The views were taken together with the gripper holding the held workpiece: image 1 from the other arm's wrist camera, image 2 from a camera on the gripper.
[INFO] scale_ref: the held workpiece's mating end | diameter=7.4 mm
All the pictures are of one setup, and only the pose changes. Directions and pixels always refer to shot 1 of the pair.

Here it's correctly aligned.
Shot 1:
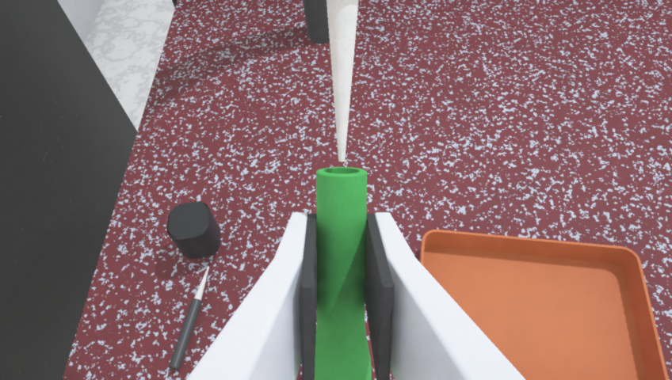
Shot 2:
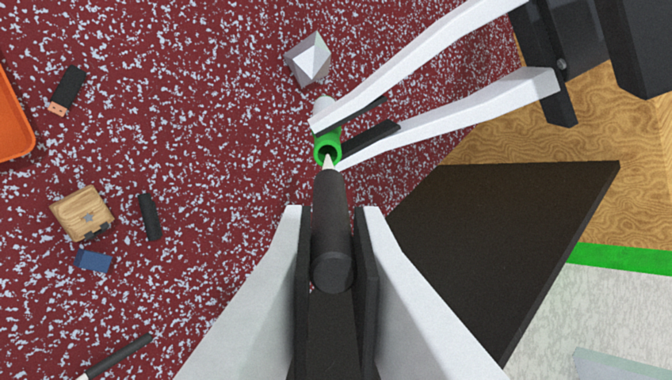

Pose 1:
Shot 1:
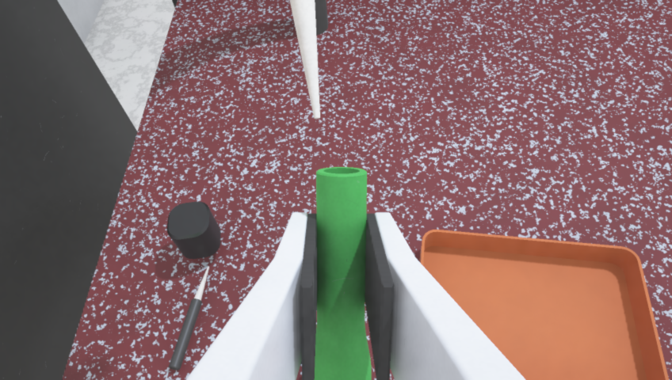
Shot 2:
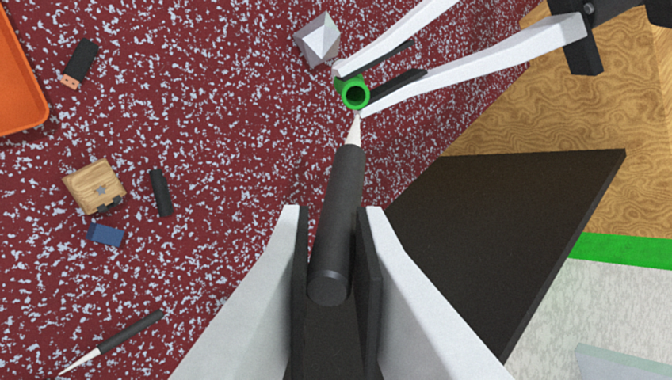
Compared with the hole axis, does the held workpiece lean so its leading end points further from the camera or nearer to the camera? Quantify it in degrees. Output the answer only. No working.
nearer, 12 degrees
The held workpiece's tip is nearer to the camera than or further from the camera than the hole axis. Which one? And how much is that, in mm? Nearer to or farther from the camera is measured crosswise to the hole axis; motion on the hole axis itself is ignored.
further, 3 mm
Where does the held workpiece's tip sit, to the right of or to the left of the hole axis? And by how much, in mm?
left, 6 mm
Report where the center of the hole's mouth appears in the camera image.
(341, 170)
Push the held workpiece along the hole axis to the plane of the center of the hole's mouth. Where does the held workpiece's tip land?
(317, 168)

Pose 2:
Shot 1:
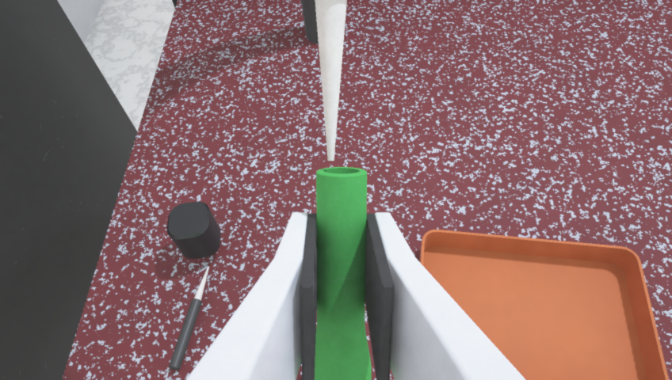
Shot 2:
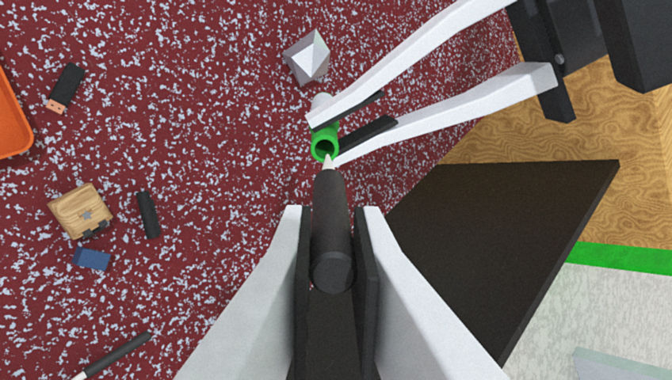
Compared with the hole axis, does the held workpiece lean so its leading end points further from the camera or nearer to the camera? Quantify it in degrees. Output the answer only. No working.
0 degrees
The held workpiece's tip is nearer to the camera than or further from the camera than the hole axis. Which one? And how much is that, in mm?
0 mm
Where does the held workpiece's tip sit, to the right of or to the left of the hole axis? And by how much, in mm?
left, 3 mm
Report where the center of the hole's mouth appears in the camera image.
(341, 170)
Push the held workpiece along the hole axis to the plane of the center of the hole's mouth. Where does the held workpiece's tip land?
(330, 170)
